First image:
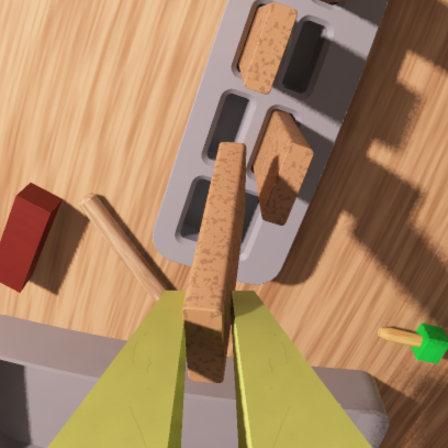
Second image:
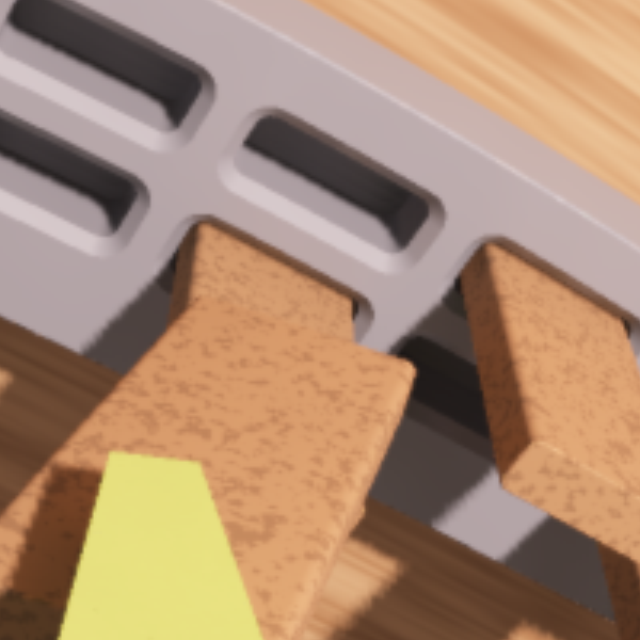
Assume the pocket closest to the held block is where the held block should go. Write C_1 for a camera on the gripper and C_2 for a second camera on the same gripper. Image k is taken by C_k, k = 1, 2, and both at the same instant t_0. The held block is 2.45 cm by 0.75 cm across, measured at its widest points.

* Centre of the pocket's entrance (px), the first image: (228, 130)
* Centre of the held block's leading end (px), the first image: (232, 179)
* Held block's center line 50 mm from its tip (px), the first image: (210, 313)
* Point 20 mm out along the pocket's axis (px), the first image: (228, 144)
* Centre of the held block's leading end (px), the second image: (297, 358)
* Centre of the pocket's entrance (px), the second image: (333, 192)
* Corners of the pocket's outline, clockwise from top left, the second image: (263, 115), (437, 212), (398, 266), (226, 173)
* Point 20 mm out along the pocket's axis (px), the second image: (336, 260)
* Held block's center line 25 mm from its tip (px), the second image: (231, 457)
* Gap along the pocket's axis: 42.6 mm
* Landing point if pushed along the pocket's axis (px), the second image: (297, 192)
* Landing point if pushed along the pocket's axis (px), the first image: (231, 142)
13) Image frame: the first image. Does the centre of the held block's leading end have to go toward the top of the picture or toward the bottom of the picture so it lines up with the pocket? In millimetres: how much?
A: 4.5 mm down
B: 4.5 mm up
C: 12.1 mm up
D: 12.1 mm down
B
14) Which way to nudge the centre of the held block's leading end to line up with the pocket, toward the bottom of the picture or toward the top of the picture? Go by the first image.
Up
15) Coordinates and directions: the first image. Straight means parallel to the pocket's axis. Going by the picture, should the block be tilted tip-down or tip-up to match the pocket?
tip-down
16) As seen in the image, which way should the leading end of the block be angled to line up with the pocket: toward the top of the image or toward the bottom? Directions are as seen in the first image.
bottom
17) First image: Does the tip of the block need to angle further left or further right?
Further left
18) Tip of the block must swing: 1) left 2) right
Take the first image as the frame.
1
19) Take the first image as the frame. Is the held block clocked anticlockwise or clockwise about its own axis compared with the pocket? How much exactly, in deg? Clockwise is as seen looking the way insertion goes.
Anticlockwise, 18°
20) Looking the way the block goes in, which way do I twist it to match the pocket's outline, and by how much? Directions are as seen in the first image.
Clockwise, 18°
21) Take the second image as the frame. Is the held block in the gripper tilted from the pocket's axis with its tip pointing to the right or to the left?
Right
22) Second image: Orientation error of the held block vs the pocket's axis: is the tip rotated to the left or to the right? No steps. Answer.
Right
